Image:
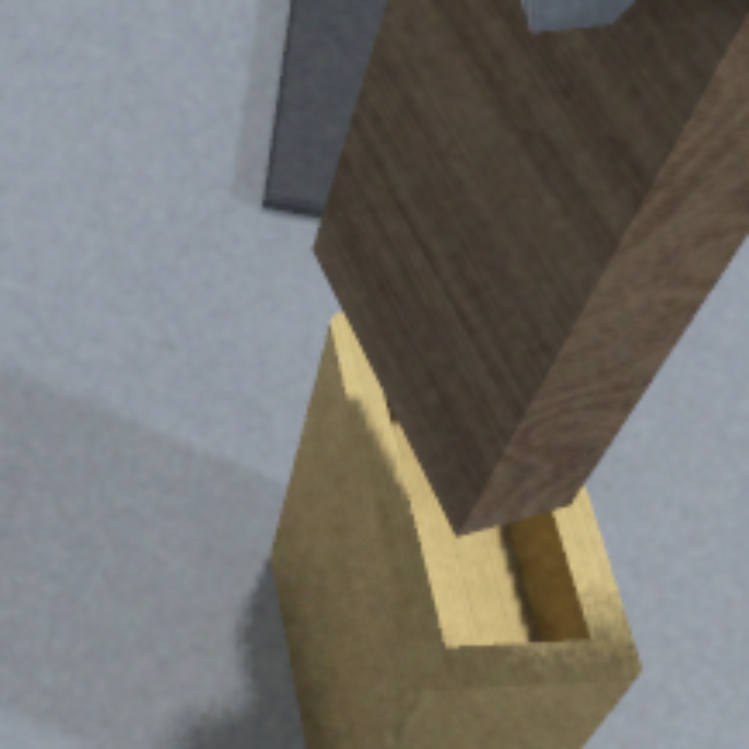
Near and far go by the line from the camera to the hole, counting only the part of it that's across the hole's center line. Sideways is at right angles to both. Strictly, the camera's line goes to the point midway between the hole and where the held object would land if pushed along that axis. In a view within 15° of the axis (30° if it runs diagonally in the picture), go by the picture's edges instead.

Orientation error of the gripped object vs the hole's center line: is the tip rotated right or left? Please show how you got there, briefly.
Tip at (431, 375)
30 mm back along its center line: (540, 134)
If it were straight, that would be at (519, 137)
The difference has a component of 18.1 px right
At about 18.72 px/mm, that's 18.1 / 18.72 = 1.0 mm
Its top leans asin(1.0 / 30) = 2° that way, so its tip points left
Answer: left

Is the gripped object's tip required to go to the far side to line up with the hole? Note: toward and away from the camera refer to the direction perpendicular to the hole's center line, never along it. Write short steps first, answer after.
Tip at (431, 375), hole at (474, 482)
Gap along the axis ≈ 20.7 mm
Pushed straight in, it lands at (388, 494)
Its miss has a component of 49.0 px to the near side
Scale that way ≈ 11.41 px/mm
Offset = 49.0 / 11.41 = 4.3 mm
Answer: yes

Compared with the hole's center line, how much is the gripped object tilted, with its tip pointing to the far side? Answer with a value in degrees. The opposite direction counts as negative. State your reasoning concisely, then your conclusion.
If it were straight, the gripped object would be seen about 29° from end-on
It's seen about 30° from end-on
Its top leans 30 - 29 = 1° to the far side, so its tip points to the near side
Answer: -1

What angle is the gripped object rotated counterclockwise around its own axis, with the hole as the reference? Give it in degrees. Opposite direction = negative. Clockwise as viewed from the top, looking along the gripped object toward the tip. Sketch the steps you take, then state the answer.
Across its tip, its midline runs from (365, 249) to (506, 516)
Matched to the hole, that would run from (397, 244) to (471, 521)
So it's rolled about 13° counterclockwise
Answer: +13
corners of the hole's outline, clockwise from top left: (371, 342), (500, 335), (591, 639), (445, 646)
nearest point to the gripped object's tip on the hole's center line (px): (529, 361)
